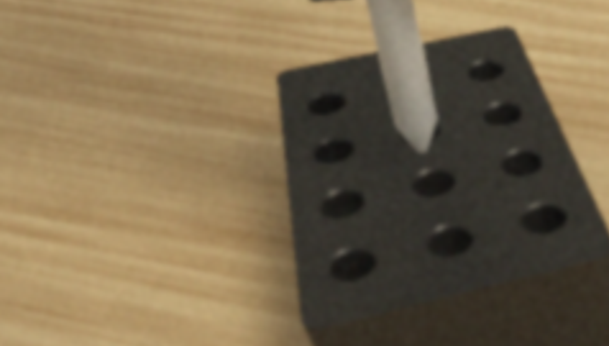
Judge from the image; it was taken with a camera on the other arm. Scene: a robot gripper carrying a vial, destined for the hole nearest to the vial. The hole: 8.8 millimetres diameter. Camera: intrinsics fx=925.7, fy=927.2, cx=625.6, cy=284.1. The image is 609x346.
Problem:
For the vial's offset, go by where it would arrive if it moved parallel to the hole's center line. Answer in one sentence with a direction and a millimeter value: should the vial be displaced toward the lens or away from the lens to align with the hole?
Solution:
It should be displaced 1.6 mm toward the lens.
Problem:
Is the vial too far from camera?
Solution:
Yes
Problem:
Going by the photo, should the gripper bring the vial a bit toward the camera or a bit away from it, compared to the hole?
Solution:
A bit toward the camera, 1.6 mm.
